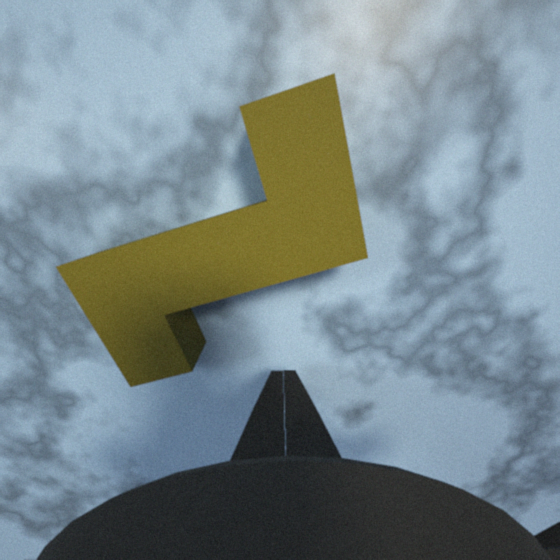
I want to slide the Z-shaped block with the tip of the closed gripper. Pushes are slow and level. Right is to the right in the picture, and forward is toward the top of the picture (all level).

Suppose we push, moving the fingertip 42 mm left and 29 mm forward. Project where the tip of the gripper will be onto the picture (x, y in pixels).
[162, 316]

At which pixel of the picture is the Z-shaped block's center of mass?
[218, 254]

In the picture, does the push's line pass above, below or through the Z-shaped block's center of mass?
Below it

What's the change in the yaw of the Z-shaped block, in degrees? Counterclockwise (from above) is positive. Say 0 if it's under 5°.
-18

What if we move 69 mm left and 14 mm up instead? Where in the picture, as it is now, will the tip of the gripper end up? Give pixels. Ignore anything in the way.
[75, 416]
